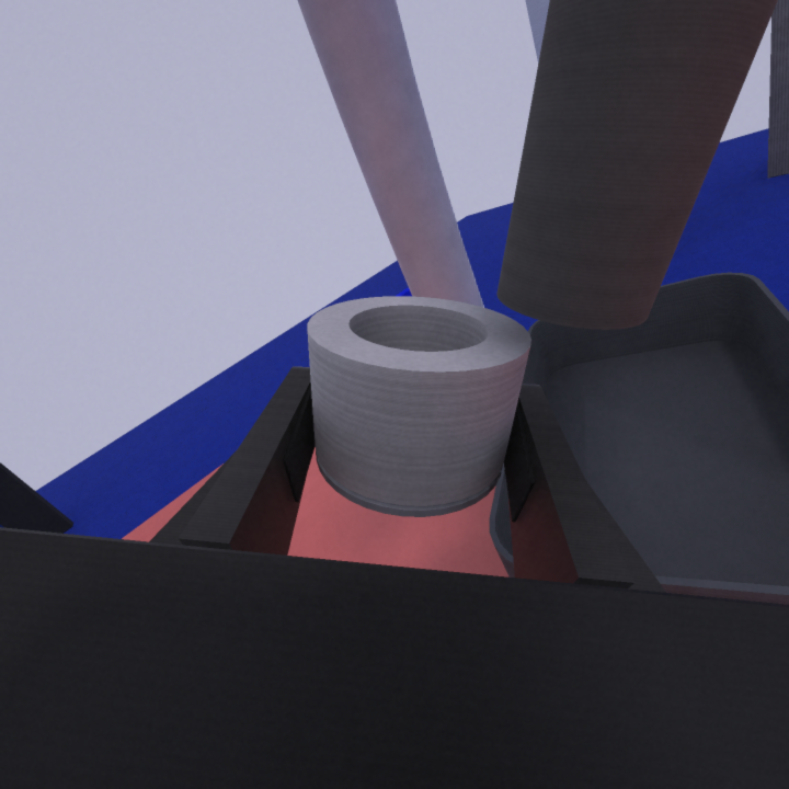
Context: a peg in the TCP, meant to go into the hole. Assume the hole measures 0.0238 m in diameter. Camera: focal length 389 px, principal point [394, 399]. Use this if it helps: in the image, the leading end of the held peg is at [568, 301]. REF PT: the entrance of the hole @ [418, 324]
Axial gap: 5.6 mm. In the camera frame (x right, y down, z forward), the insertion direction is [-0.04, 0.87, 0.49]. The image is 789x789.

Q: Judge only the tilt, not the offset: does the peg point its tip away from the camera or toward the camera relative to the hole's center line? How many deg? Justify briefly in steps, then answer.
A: If it were straight, the peg would be seen about 77° from end-on
It's seen about 73° from end-on
Its rear end leans 77 - 73 = 4° toward the camera, so its tip points away from the camera
Final answer: Away, 4 degrees
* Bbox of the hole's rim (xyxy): [349, 305, 488, 351]
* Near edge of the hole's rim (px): [401, 349]
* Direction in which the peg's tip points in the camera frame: [-0.03, 0.84, 0.55]
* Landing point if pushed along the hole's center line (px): [559, 334]
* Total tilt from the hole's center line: 4 degrees
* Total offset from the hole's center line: 23.9 mm
